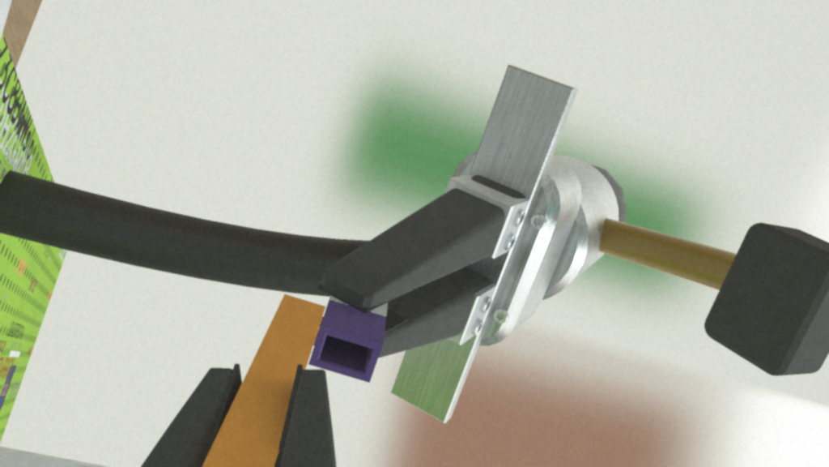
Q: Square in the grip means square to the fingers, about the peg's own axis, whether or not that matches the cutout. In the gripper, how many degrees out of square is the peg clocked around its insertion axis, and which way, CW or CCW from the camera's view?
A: 17° CW
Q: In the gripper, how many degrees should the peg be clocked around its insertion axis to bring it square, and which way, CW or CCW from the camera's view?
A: 17° CCW
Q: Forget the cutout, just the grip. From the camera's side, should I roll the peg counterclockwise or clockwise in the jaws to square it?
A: counterclockwise
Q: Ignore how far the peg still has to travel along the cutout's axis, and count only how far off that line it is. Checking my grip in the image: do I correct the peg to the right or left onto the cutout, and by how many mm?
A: Right, 10.7 mm
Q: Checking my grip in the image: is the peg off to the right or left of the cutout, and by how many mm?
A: Left, 10.7 mm
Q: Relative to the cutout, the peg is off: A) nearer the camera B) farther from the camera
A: A
